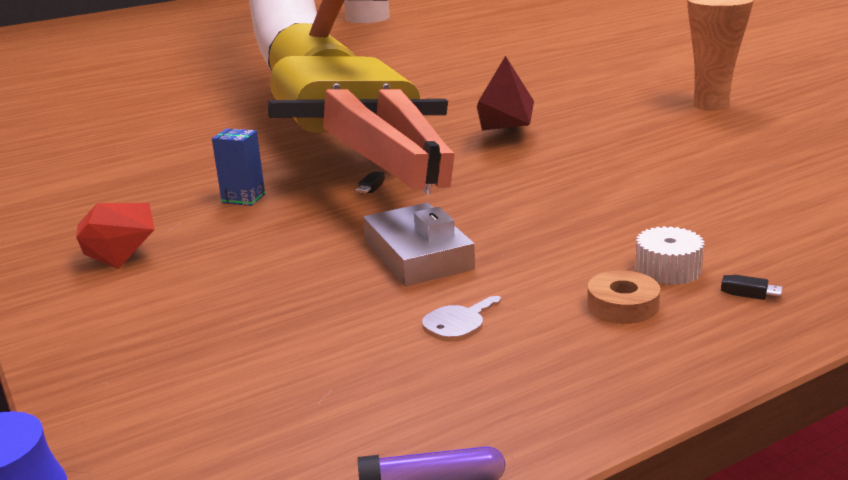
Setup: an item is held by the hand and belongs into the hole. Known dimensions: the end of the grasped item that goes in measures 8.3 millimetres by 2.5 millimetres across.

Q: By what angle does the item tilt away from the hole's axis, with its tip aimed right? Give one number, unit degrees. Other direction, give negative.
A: -9.1
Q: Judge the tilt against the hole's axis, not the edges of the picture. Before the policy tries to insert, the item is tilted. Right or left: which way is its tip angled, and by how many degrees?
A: Left, 9.1 degrees
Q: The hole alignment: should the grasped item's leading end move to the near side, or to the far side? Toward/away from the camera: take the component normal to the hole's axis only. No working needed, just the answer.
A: near side
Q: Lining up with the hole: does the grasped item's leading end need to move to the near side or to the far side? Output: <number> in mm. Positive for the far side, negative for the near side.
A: -8
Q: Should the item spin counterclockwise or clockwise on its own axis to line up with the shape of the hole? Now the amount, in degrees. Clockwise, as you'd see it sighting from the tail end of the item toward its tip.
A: Unclear from this view: probably between 13.0 degrees clockwise and 19.0 degrees counterclockwise. A closer look or another angle would help.
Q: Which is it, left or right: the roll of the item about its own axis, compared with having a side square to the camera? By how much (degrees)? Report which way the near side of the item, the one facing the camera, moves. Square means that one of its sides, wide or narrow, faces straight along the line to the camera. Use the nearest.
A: Can't tell exactly from this view: probably between 3.0 degrees right and 35.0 degrees right. I'd look again from closer, or from another side.
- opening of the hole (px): x=433, y=216
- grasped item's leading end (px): x=426, y=192
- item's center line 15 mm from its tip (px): x=429, y=167
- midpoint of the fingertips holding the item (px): x=433, y=171
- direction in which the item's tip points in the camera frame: [-0.11, 0.91, 0.40]
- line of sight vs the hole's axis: 65.7 degrees
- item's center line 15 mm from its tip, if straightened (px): x=425, y=167
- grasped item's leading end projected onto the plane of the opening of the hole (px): x=427, y=210
